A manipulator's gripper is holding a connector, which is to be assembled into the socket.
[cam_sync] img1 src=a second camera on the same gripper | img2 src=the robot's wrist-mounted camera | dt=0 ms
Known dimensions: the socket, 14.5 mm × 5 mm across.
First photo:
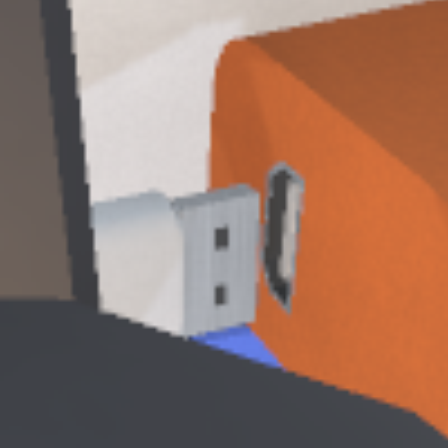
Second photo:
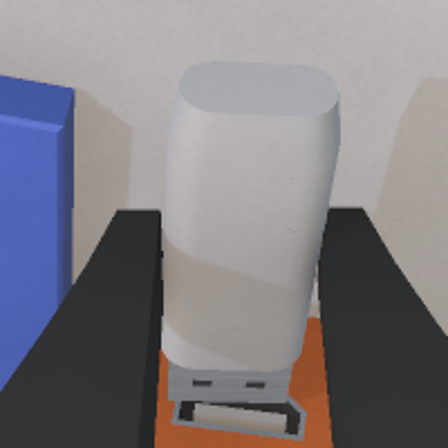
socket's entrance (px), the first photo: [280, 233]
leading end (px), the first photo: [247, 248]
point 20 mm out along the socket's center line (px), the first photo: [93, 279]
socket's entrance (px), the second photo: [240, 410]
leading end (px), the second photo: [226, 387]
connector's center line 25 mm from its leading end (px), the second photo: [240, 261]
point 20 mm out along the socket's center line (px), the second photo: [245, 311]
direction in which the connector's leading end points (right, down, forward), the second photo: [-0.09, 0.57, 0.82]
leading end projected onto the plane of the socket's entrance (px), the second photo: [226, 399]
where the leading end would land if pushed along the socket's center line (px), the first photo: [272, 242]
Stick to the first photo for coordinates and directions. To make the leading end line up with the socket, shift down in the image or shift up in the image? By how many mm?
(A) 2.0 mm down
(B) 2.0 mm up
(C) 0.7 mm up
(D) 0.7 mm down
C
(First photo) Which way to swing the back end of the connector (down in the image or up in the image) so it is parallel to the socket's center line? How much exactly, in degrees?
1° down
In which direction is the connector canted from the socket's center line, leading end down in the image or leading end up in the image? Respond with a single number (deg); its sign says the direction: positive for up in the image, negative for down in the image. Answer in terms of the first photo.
-1
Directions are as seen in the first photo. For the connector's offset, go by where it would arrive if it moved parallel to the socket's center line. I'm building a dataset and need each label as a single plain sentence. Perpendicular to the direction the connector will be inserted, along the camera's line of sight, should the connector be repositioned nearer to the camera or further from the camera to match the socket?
It should be repositioned nearer to the camera.
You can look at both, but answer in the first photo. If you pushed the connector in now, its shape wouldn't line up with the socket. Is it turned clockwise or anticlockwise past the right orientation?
It's turned anticlockwise past it.
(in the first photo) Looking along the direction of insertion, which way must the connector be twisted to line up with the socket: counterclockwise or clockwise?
clockwise
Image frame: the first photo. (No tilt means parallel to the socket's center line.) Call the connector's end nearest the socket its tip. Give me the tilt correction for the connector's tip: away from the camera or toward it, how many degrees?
Toward the camera, 2°
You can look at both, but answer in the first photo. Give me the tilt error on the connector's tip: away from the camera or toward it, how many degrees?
Away from the camera, 2°
